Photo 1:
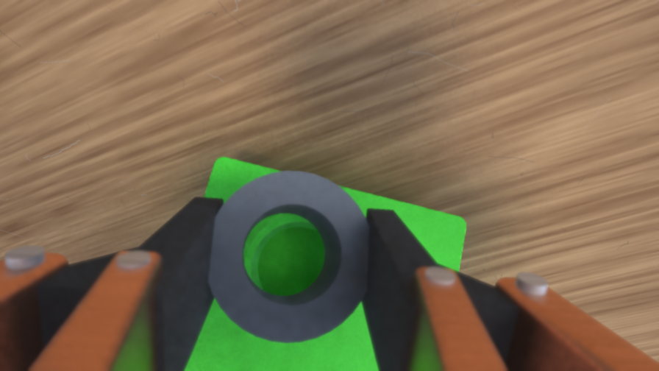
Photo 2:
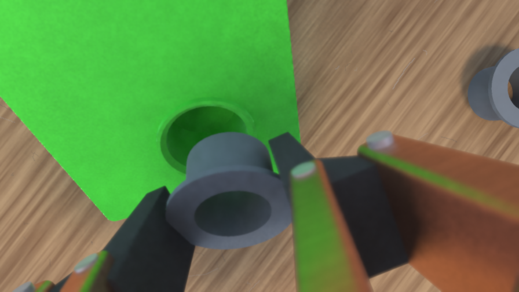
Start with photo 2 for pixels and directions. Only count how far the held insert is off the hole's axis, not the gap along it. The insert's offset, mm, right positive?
5.6 mm

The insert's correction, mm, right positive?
-5.6 mm

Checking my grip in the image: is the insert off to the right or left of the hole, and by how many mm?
Right, 5.6 mm

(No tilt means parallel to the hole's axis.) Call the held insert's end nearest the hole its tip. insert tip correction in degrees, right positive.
-6.0

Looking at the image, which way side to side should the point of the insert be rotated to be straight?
Left

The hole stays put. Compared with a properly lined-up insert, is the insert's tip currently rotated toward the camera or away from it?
The tip is rotated 1.9° toward the camera.

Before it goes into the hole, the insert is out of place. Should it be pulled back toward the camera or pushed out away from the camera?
Pulled back

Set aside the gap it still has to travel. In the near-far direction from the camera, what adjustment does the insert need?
Move it nearer the camera.
